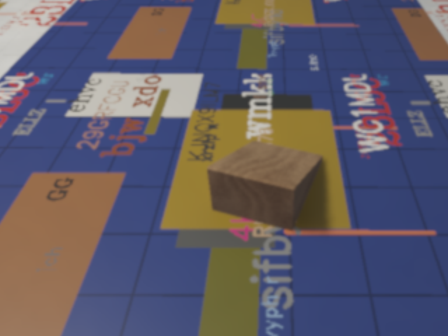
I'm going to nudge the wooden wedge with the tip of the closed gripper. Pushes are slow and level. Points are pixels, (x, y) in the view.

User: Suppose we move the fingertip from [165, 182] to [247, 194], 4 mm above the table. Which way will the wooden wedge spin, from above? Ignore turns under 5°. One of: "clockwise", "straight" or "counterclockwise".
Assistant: counterclockwise
